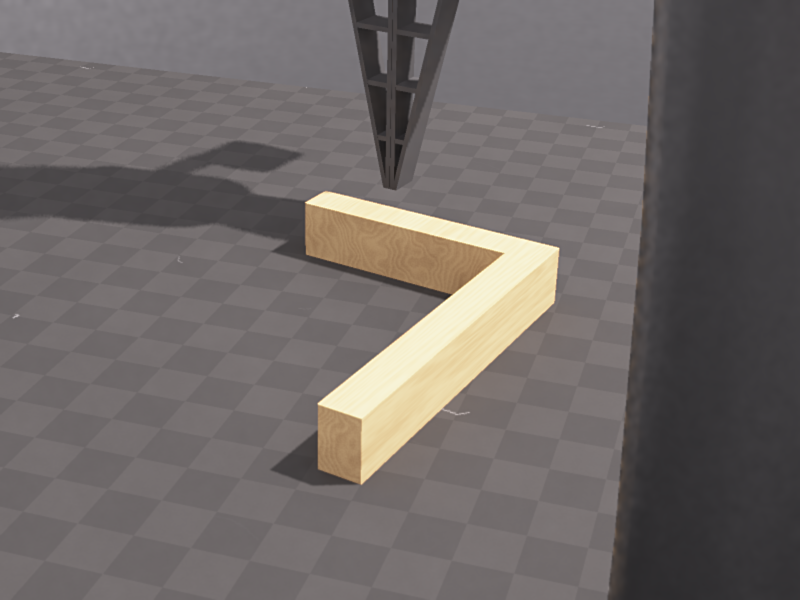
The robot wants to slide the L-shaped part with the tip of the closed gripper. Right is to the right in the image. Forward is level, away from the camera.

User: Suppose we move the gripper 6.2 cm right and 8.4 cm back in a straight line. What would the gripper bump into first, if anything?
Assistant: The L-shaped part
